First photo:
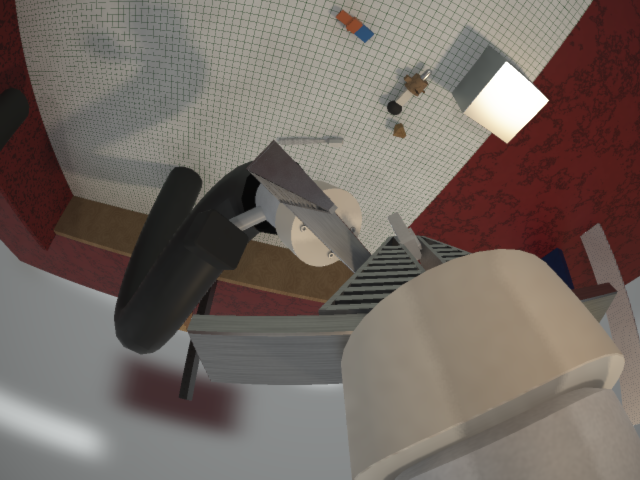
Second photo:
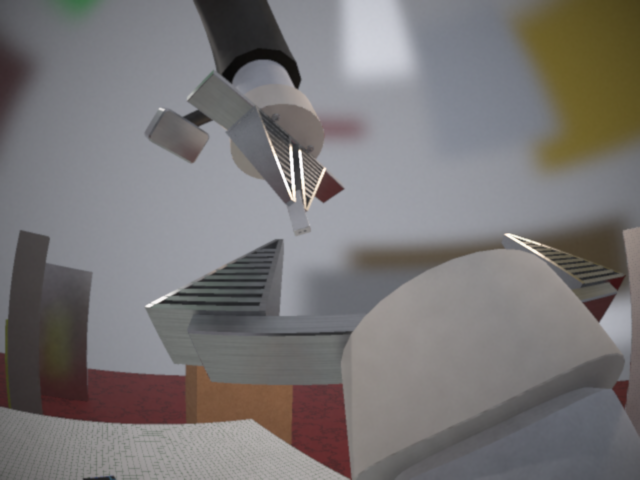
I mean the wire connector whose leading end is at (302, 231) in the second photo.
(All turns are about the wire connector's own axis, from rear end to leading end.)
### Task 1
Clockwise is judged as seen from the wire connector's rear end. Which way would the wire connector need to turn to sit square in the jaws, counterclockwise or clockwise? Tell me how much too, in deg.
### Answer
Clockwise, 29 deg

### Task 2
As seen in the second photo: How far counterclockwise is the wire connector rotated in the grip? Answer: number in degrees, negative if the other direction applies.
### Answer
-29

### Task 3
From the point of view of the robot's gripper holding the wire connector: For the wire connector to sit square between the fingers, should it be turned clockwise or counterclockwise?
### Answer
Clockwise
